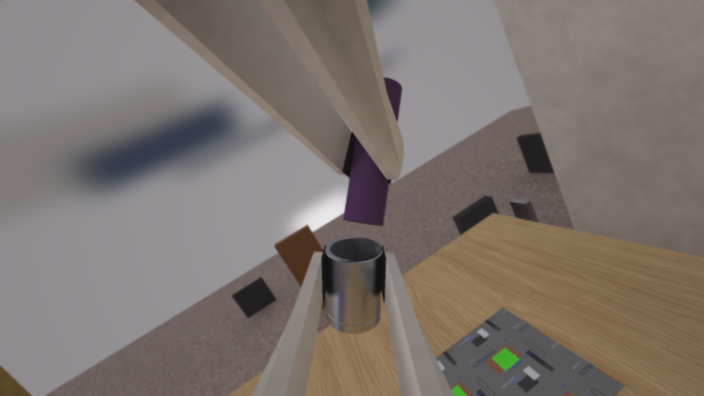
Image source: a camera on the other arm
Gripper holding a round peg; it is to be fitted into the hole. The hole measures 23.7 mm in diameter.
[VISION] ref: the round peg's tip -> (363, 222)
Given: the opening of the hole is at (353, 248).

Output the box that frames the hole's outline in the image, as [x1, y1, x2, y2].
[329, 238, 377, 259]

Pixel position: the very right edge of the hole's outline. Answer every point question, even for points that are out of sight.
(377, 248)

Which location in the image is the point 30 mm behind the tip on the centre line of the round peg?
(371, 168)

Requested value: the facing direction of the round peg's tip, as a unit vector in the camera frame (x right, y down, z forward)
[-0.15, 0.98, -0.13]

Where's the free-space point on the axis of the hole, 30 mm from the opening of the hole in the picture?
(354, 188)

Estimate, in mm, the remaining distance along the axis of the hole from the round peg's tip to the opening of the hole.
8.5 mm

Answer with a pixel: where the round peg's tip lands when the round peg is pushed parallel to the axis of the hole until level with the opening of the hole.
(362, 237)

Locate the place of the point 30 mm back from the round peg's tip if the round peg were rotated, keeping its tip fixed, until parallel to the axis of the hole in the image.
(363, 166)

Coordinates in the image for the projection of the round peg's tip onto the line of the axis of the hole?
(353, 232)

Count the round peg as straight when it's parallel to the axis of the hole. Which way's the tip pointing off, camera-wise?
Toward the camera.

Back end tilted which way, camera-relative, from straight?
Away from the camera.

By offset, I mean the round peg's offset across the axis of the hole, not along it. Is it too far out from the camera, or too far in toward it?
Too far out from the camera, 13.2 mm.

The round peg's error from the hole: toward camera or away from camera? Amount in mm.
Away from camera, 13.2 mm.

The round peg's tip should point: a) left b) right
b

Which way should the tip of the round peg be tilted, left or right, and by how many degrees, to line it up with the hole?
Right, 8 degrees
